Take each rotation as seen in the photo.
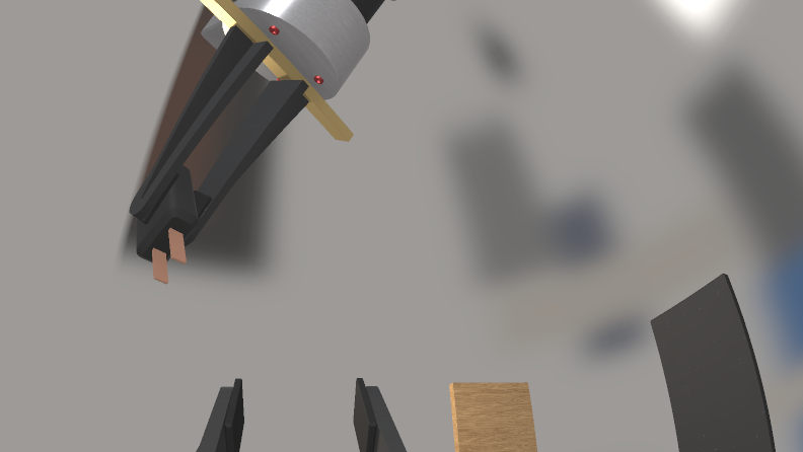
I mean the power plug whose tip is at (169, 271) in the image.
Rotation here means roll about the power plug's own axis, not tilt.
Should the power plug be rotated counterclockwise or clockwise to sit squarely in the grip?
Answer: Clockwise
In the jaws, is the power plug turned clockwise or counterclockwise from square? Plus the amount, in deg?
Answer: 6 degrees counterclockwise
